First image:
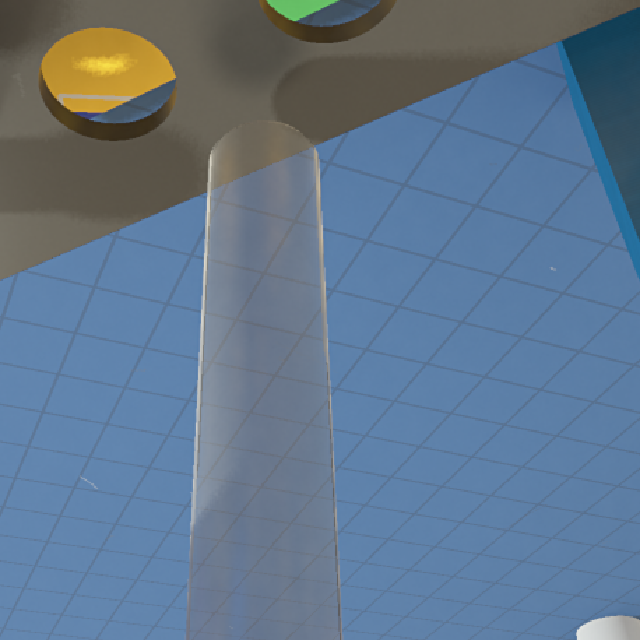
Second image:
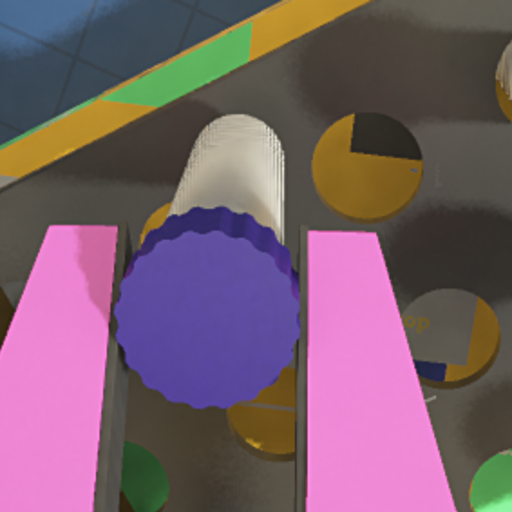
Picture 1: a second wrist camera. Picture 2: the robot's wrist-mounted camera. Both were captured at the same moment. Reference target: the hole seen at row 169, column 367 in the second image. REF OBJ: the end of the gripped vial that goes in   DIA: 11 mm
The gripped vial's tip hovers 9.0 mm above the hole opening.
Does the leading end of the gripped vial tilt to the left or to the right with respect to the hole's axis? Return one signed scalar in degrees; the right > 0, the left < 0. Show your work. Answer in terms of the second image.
Leading end at (238, 159)
50 mm back along its center line: (217, 267)
If it were straight, that would be at (191, 278)
The difference has a component of 26.6 px to the right
At about 11.77 px/mm, that's 26.6 / 11.77 = 2.3 mm
Its back end leans asin(2.3 / 50) = 3° that way, so its leading end points to the left
Answer: -3
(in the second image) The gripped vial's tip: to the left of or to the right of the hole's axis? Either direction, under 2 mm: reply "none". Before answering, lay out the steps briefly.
Leading end at (238, 159), hole at (367, 169)
Gap along the axis ≈ 9.0 mm
Pushed straight in, it lands at (244, 145)
Its miss has a component of 123.4 px to the left
Scale that way ≈ 7.91 px/mm
Offset = 123.4 / 7.91 = 15.6 mm
Answer: Left
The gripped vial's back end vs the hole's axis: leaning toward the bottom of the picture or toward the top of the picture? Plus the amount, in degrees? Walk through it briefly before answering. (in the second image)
Leading end at (238, 159)
50 mm back along its center line: (217, 267)
If it were straight, that would be at (191, 278)
The difference has a component of 11.1 px toward the top of the picture
At about 11.47 px/mm, that's 11.1 / 11.47 = 1.0 mm
Its back end leans asin(1.0 / 50) = 1° that way, so its leading end points toward the bottom of the picture
Answer: 1° up
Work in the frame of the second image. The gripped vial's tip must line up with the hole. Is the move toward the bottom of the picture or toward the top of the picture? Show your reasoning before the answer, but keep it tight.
Leading end at (238, 159), hole at (367, 169)
Gap along the axis ≈ 9.0 mm
Pushed straight in, it lands at (244, 145)
Its miss has a component of 23.1 px toward the top of the picture
Scale that way ≈ 7.96 px/mm
Offset = 23.1 / 7.96 = 2.9 mm
Answer: Down
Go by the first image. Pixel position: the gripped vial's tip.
(264, 158)
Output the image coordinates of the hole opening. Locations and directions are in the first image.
(108, 87)
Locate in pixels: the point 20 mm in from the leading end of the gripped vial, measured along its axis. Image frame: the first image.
(264, 313)
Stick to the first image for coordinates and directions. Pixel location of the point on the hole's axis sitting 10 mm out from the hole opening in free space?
(102, 150)
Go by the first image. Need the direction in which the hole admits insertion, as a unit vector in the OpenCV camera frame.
[-0.04, -0.77, 0.63]
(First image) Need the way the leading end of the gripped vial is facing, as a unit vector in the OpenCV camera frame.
[0.00, -0.79, 0.62]
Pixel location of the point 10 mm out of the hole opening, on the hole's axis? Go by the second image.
(368, 186)
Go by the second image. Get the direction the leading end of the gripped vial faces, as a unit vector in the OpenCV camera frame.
[-0.02, -0.38, 0.93]
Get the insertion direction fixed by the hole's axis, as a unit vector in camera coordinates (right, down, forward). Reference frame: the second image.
[0.03, -0.39, 0.92]
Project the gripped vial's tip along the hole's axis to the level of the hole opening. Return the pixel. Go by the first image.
(260, 102)
